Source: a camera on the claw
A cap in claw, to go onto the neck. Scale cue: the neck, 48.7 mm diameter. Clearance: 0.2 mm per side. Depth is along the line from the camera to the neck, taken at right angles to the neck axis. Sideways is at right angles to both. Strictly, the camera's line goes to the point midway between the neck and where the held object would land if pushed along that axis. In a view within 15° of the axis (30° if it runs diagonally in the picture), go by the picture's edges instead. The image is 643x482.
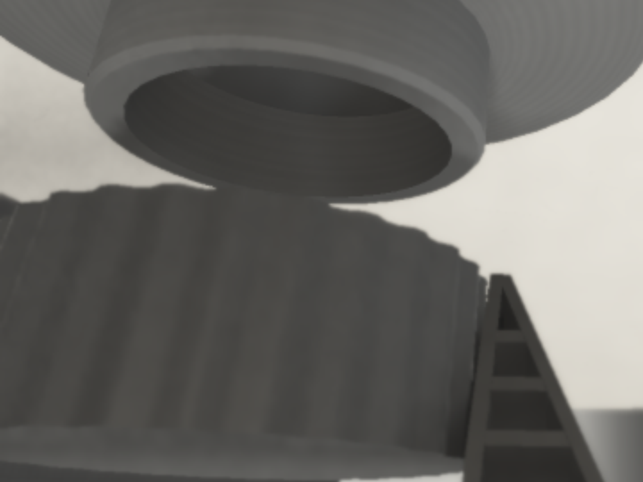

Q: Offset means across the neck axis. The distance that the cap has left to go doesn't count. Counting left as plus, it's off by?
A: 1.3 mm
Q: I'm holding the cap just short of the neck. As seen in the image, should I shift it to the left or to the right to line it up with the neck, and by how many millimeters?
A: To the right, 1.3 mm
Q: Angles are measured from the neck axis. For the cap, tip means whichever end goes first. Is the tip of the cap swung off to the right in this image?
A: Yes.
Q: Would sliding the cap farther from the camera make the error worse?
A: Yes
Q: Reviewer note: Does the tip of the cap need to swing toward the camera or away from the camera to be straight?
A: The tip needs to swing 2° toward the camera.
